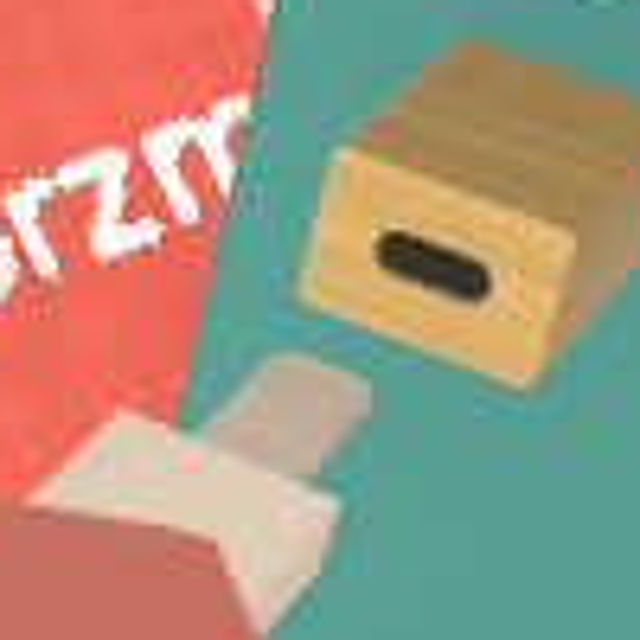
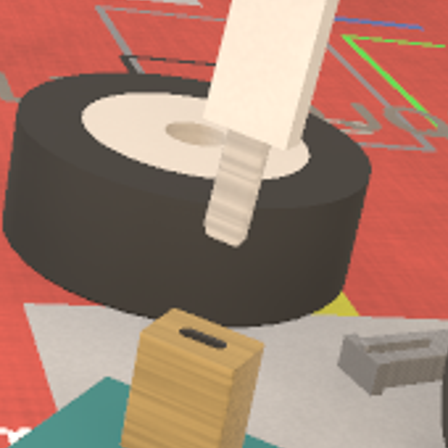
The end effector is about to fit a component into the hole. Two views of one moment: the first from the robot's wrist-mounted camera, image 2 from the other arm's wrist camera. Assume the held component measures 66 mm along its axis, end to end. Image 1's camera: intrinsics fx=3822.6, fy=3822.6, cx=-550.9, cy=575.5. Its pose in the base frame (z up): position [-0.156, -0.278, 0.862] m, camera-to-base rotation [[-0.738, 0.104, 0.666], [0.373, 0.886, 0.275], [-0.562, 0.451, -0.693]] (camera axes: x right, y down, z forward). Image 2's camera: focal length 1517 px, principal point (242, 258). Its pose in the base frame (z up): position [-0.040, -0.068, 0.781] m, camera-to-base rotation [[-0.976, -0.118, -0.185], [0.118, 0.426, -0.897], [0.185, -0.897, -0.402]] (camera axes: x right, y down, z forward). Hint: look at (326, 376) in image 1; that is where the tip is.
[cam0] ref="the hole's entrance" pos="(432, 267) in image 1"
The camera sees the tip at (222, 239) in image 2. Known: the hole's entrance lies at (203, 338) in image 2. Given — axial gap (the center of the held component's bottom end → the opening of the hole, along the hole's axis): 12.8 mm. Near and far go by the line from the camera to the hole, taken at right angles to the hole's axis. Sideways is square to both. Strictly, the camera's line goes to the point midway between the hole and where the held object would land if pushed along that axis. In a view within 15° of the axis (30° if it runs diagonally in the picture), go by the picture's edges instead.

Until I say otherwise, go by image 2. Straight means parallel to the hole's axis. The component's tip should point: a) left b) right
b
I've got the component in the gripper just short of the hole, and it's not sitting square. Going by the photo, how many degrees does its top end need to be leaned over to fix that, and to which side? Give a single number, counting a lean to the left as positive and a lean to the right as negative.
3.2°
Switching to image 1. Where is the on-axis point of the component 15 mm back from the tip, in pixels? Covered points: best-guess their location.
(201, 508)
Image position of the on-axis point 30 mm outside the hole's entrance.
(164, 543)
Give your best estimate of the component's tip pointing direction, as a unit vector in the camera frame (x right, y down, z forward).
[0.53, -0.42, 0.74]
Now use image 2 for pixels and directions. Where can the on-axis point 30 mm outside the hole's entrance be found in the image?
(251, 95)
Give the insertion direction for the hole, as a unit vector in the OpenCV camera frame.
[-0.18, 0.90, 0.40]
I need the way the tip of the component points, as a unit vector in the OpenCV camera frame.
[-0.24, 0.90, 0.36]
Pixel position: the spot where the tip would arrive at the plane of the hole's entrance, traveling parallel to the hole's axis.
(203, 338)
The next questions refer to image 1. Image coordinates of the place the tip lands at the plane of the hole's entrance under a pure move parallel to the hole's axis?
(432, 267)
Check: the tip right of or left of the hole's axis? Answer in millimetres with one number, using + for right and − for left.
0.0
